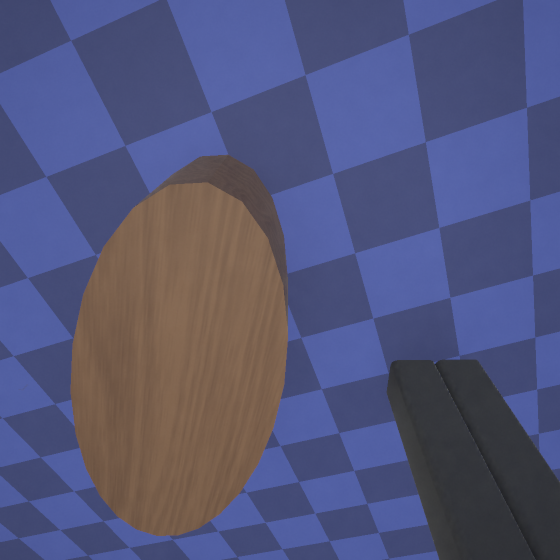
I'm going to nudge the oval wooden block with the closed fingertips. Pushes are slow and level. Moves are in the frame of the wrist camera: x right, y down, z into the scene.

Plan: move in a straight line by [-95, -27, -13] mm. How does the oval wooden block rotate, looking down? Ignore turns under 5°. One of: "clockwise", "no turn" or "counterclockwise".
counterclockwise
